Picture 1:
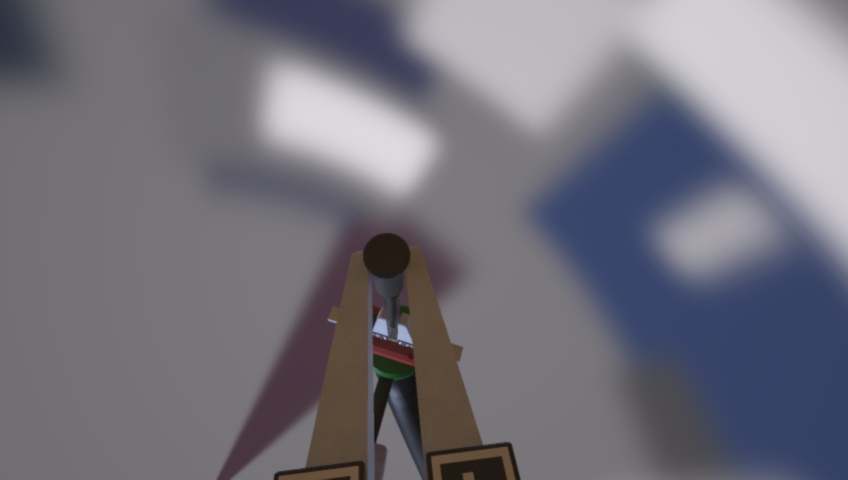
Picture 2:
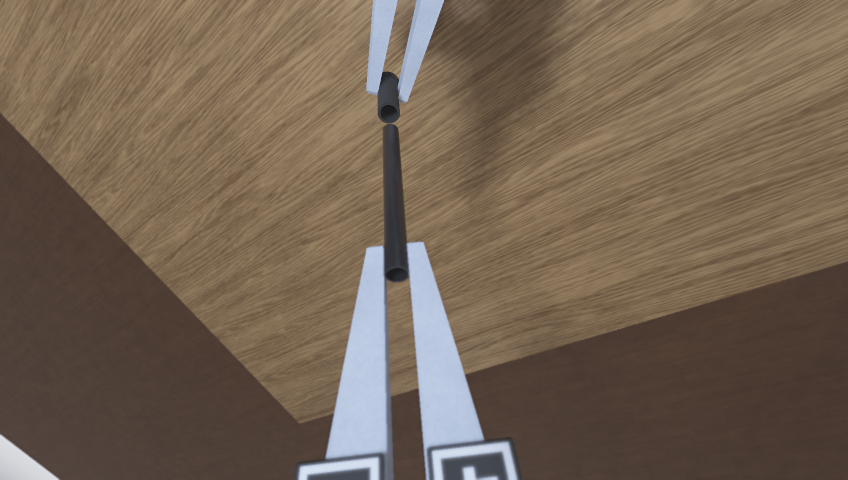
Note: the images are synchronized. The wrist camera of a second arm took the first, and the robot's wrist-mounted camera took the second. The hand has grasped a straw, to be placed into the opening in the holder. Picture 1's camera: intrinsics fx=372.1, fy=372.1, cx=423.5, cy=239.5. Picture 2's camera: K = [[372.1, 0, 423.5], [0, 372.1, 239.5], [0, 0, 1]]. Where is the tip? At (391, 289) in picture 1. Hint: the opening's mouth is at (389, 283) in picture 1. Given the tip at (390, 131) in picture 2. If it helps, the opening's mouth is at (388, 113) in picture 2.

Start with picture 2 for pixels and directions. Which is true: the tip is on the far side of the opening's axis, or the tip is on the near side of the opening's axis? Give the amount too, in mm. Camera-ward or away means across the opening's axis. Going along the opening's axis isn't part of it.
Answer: 1 mm to the far side

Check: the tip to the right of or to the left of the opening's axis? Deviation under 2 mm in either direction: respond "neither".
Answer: neither

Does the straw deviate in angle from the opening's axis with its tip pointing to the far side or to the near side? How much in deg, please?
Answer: 0°

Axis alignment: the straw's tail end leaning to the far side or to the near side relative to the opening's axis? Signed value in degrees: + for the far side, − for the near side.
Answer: 0
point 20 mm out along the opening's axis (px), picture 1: (390, 295)
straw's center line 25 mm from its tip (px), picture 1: (392, 302)
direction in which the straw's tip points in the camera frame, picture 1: [0.07, -0.36, -0.93]
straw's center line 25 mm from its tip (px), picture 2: (391, 162)
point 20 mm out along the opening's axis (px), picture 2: (390, 134)
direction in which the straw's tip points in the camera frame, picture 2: [-0.09, -0.71, 0.70]
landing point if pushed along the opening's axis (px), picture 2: (389, 115)
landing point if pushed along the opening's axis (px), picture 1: (391, 280)
